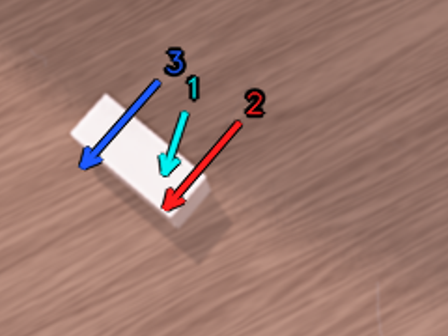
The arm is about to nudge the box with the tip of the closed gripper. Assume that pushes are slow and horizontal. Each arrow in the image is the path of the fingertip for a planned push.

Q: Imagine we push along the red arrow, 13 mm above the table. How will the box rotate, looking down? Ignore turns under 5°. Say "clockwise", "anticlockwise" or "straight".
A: clockwise
